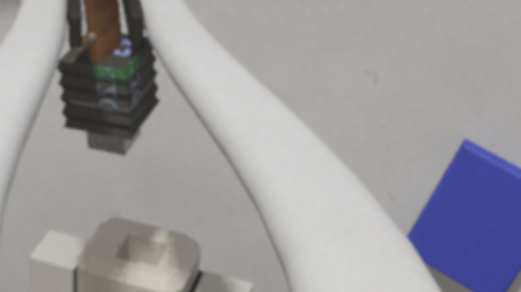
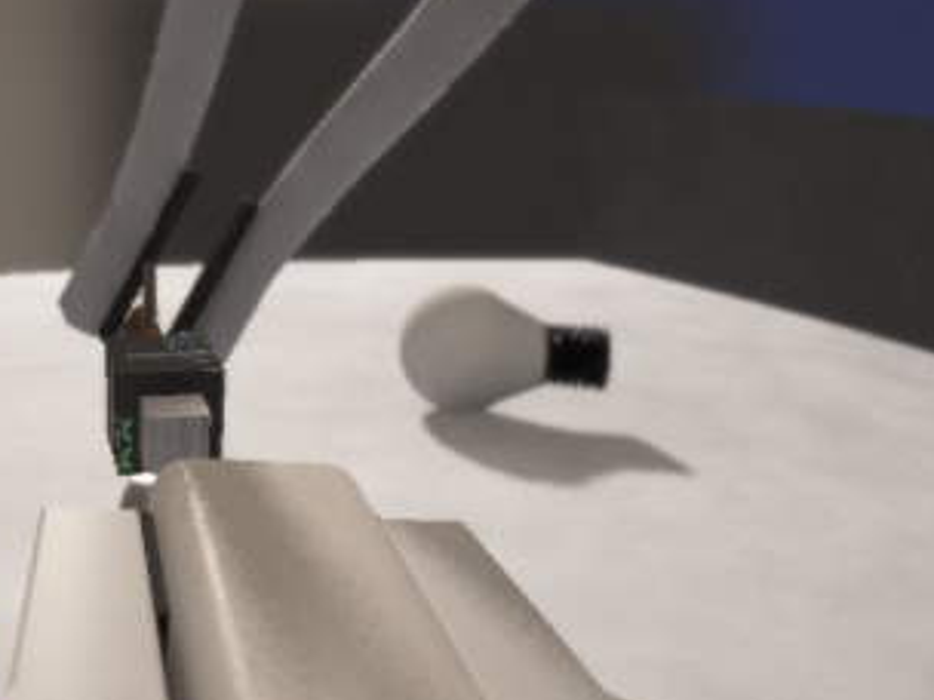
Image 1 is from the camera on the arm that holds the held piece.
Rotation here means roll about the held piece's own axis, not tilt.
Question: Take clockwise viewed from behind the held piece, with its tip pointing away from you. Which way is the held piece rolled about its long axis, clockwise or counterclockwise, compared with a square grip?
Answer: Clockwise

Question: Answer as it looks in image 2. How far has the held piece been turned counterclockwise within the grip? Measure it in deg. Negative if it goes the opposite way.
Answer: 28

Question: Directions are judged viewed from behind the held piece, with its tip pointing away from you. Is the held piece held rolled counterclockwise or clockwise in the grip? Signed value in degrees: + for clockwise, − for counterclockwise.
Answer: 28
